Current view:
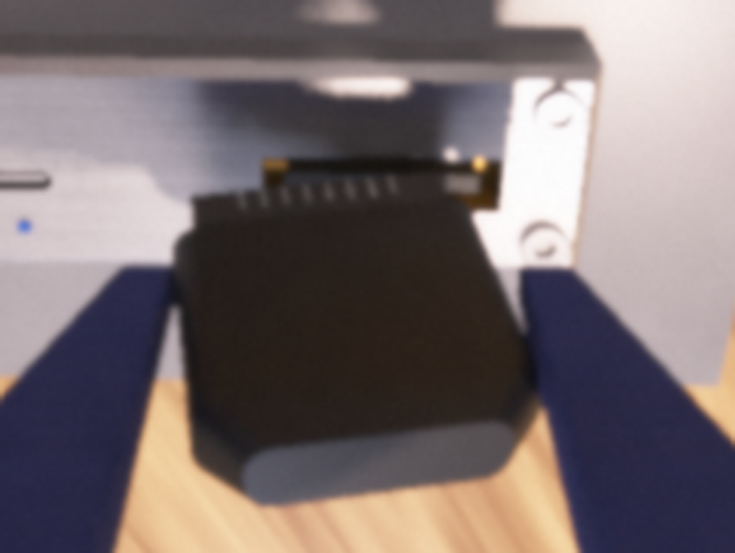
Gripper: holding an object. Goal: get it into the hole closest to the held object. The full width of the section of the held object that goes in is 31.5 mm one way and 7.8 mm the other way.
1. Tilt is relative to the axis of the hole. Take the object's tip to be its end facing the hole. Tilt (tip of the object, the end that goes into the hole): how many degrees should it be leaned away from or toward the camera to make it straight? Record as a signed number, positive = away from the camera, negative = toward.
7.4°
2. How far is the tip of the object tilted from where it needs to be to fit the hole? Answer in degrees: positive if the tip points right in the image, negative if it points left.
-10.1°
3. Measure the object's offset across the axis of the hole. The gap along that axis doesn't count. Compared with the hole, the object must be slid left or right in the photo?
Right
